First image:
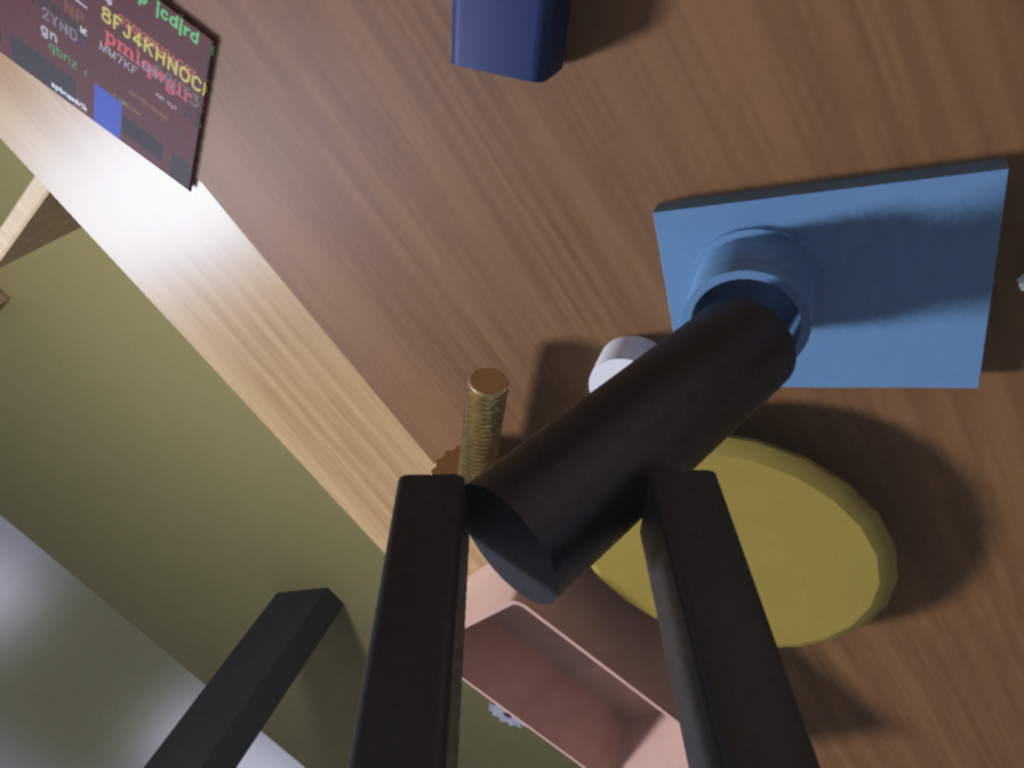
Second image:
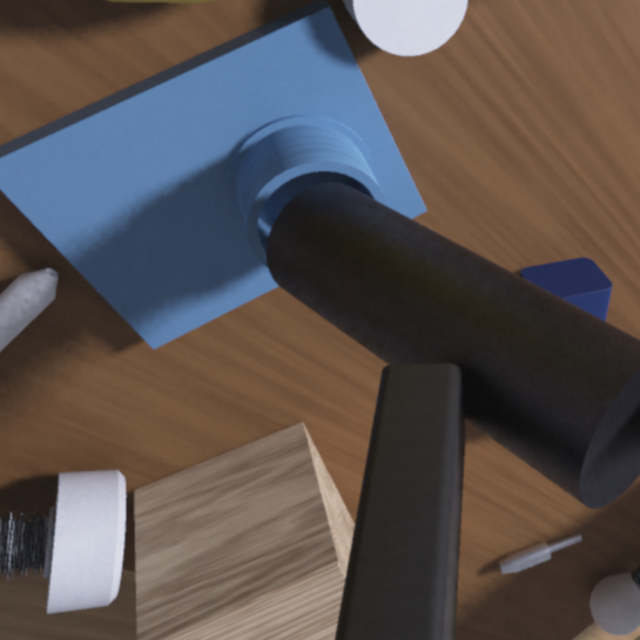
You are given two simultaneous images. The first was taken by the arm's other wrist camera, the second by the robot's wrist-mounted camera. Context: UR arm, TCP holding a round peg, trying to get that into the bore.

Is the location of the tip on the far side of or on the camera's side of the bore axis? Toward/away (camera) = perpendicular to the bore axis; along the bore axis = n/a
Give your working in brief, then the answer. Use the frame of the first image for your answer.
The first image: tip at (744, 345), bore at (744, 325)
The second image: tip at (321, 240), bore at (320, 224)
Let g be the gap along the axis, d the offset away from the first image's camera, and s the offset to the right in the first image
s ≈ 1.2 mm
In the first image it looks 5.1 mm out along the axis: 0.54 g + 0.84 d = 5.1
In the second image it looks 3.5 mm out along the axis: 0.54 g - 0.83 d - 0.08 s = 3.5
Solving: g = 8.0 mm, d = 0.9 mm
Final answer: Far side
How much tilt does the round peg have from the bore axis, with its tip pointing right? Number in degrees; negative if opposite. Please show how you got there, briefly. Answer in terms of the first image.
Tip at (744, 345)
50 mm back along its center line: (626, 444)
If it were straight, that would be at (717, 477)
The difference has a component of 97.2 px left
At about 4.75 px/mm, that's 97.2 / 4.75 = 20.5 mm
Its rear end leans asin(20.5 / 50) = 24° that way, so its tip points right
Final answer: 24
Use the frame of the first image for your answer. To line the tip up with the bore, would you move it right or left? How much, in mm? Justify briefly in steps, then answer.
Tip at (744, 345), bore at (744, 325)
Gap along the axis ≈ 8.1 mm
Pushed straight in, it lands at (748, 328)
Its miss has a component of 4.6 px right
Scale that way ≈ 3.87 px/mm
Offset = 4.6 / 3.87 = 1.2 mm
Final answer: Left, 1.2 mm
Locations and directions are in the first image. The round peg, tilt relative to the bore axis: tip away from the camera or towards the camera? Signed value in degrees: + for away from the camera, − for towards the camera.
-1
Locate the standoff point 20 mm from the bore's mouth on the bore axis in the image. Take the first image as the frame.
(734, 367)
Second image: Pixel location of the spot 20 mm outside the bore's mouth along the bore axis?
(338, 270)
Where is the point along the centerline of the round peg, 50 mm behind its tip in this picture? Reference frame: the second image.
(473, 333)
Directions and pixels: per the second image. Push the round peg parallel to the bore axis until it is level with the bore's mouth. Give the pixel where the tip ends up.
(314, 222)
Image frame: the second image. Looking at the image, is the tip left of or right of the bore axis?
Left
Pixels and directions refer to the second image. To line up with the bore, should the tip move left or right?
Right
